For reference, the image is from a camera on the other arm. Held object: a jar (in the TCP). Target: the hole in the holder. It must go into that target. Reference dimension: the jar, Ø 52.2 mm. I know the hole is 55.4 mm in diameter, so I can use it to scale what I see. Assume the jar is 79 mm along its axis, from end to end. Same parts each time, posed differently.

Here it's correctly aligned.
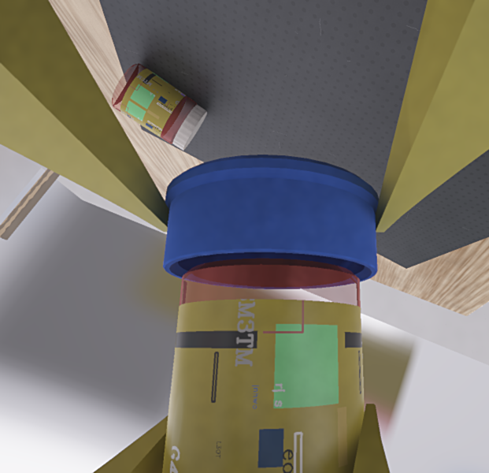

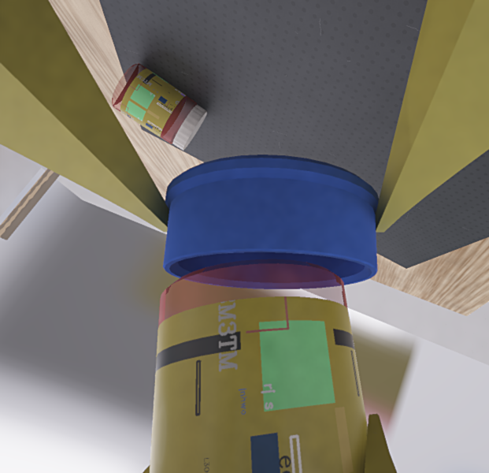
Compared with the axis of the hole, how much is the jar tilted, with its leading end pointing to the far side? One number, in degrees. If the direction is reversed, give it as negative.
11

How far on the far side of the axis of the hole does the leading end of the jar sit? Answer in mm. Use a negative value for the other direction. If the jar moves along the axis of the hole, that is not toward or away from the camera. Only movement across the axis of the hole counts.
-1.1

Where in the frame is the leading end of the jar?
x=255, y=291

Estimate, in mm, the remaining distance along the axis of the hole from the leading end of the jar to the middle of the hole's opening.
5.1 mm

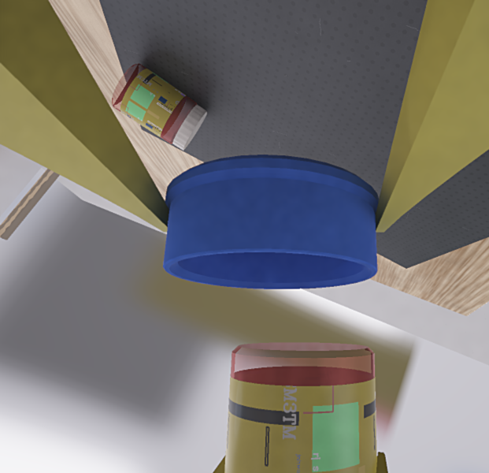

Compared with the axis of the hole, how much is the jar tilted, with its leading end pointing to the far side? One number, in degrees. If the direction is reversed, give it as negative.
-3

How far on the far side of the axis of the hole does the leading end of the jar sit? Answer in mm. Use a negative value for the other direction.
31.9

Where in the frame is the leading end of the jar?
x=303, y=345

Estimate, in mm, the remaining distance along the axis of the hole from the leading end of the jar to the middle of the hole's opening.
20.8 mm

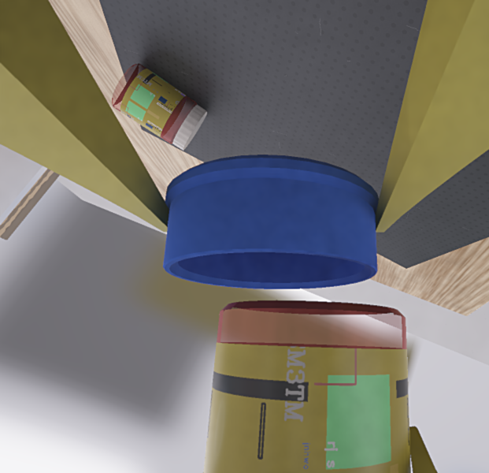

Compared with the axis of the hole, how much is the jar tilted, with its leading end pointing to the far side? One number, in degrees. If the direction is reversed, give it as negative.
-1

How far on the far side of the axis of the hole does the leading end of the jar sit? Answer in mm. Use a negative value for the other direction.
-3.7

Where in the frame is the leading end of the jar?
x=312, y=309

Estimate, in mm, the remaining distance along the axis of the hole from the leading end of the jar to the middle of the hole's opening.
10.4 mm

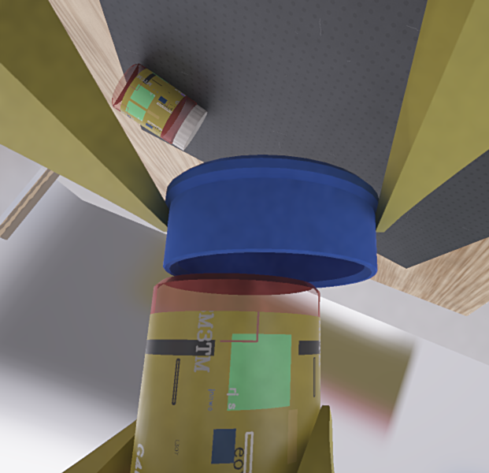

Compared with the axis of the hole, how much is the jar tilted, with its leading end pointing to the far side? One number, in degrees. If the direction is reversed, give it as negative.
0

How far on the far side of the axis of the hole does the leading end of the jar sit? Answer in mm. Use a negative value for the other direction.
11.1

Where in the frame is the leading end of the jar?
x=240, y=286

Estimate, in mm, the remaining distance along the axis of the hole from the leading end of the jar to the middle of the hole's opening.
2.0 mm
